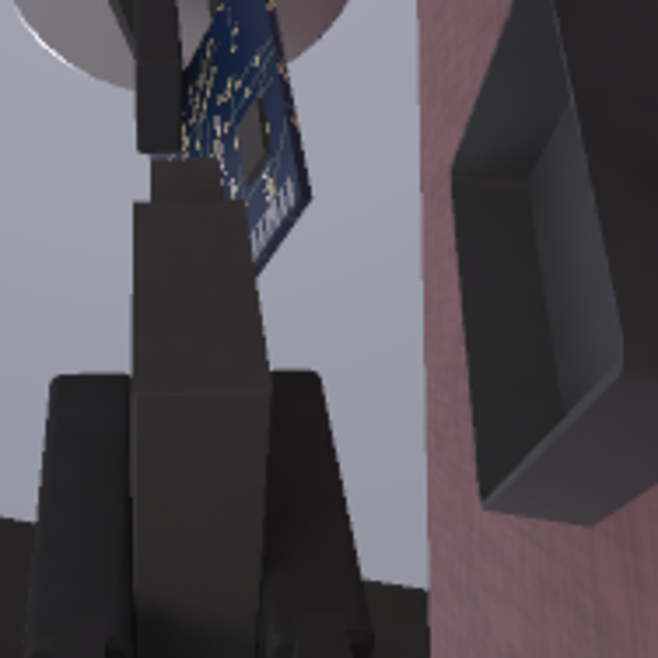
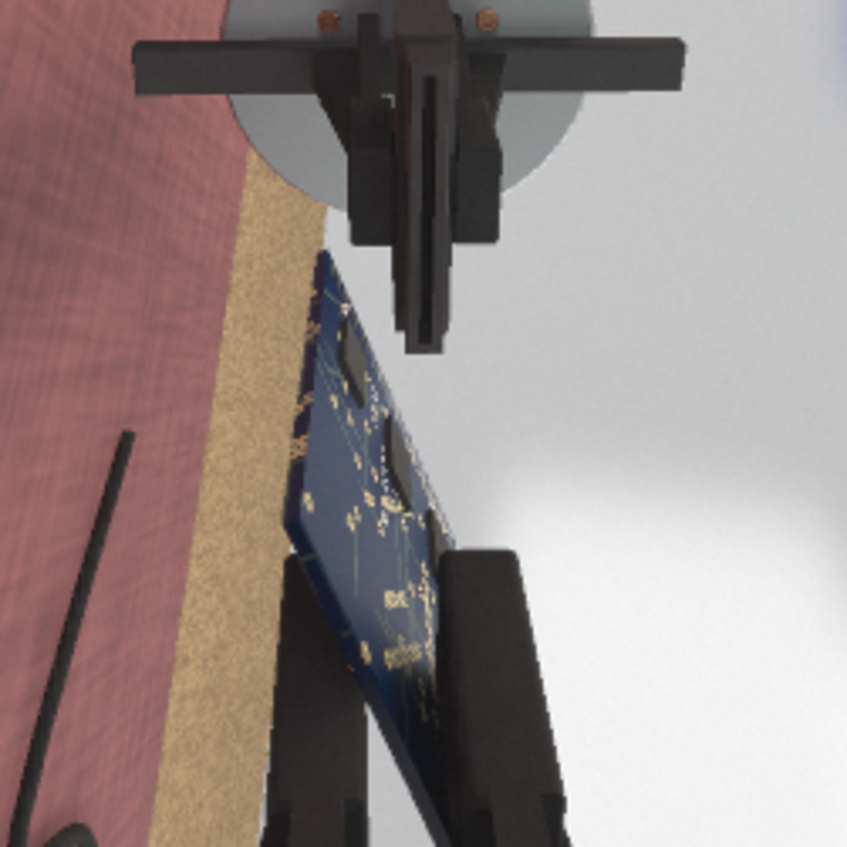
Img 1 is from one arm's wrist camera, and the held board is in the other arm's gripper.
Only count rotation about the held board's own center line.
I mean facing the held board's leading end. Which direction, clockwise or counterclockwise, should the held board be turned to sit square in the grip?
counterclockwise
